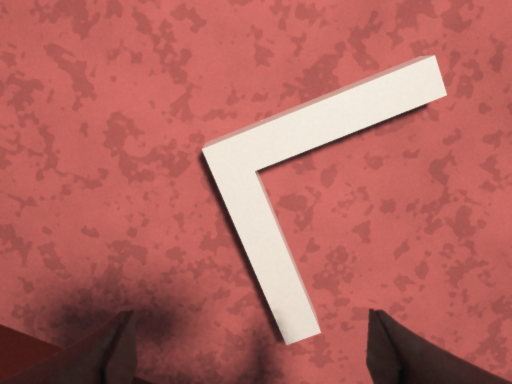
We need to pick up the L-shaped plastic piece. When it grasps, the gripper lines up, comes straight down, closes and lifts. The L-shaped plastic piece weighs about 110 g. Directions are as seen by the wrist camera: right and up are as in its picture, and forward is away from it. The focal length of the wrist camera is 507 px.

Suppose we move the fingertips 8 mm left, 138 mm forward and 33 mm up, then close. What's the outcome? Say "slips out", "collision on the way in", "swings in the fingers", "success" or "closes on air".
success

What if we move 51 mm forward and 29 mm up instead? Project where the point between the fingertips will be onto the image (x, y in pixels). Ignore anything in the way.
(253, 224)

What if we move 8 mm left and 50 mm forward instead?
(231, 299)

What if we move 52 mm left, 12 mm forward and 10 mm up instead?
(85, 294)
